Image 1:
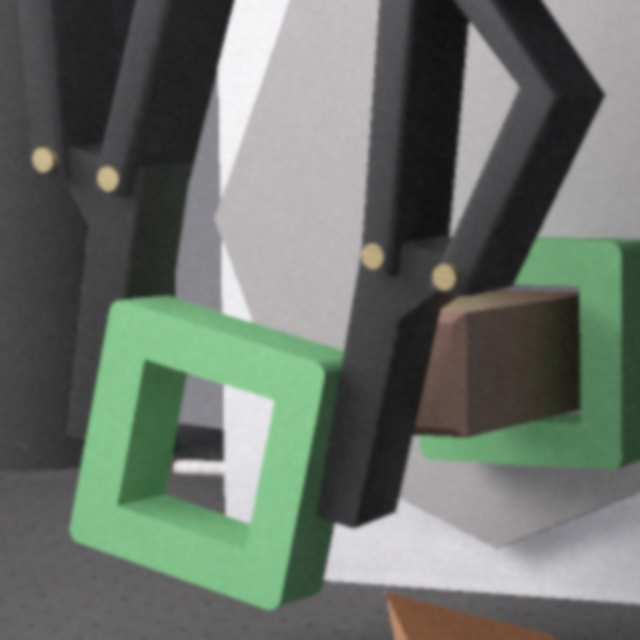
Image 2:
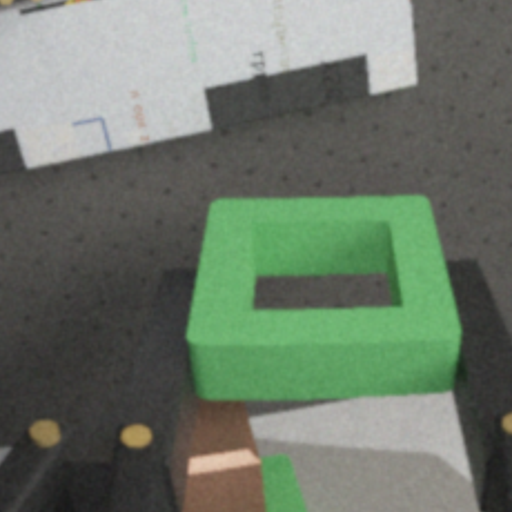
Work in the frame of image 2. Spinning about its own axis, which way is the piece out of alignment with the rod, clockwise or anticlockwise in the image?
It's out clockwise.

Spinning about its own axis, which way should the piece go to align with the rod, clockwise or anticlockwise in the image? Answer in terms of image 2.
It should go anticlockwise.

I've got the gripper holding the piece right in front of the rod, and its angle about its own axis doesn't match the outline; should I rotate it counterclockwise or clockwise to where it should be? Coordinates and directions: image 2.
Rotate it 13° counterclockwise.

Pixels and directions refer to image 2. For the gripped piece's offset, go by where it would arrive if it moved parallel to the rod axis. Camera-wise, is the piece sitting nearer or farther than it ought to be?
farther

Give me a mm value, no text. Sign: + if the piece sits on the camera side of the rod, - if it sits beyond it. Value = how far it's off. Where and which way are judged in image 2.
-17.8

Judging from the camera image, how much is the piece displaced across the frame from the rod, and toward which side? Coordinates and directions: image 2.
28.9 mm toward the right

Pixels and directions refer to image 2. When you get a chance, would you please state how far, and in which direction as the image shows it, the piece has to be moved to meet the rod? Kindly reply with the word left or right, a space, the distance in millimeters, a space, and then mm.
left 28.9 mm
